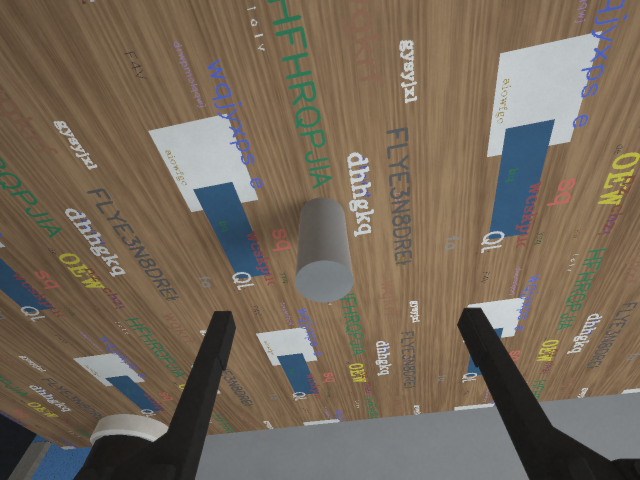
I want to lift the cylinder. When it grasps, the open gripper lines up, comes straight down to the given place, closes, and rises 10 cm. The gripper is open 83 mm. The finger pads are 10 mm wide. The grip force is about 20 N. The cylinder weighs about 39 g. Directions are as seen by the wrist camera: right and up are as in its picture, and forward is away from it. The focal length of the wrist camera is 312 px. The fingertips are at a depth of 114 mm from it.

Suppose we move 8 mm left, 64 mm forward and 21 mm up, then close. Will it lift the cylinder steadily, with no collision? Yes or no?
Yes

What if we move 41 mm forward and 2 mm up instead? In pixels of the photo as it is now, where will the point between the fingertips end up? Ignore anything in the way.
(340, 292)

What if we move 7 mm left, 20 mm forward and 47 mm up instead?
(326, 197)
